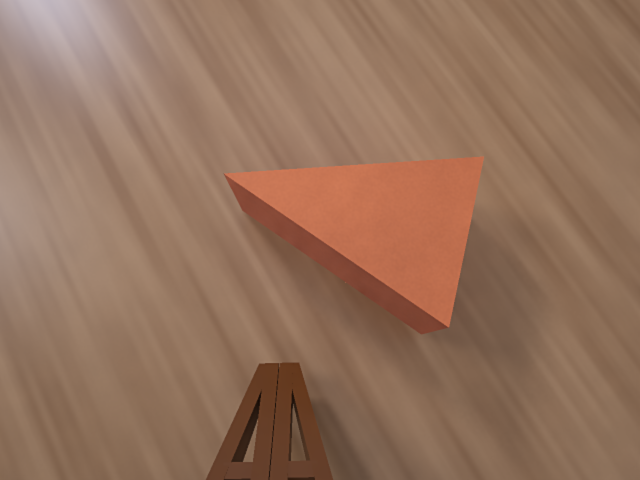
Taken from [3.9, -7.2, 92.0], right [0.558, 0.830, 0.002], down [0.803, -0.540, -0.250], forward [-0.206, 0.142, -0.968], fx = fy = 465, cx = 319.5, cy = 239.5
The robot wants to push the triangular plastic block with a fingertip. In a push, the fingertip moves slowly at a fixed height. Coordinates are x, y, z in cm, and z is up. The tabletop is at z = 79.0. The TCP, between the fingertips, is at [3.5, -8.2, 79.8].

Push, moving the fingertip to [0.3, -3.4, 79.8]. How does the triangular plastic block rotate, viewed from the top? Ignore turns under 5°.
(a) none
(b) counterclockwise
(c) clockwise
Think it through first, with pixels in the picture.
The push goes from [279, 368] to [359, 172].
In the picture, it goes mostly up.
The center of mass is at [376, 232]. Projected to the push's height, it's at [374, 238].
The push's line passes left of the center of mass.
Pushing up, left of the center of mass, turns it clockwise.
Answer: c

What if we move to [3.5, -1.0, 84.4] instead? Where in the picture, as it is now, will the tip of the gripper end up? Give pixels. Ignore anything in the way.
[591, 143]

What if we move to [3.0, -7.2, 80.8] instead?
[297, 328]
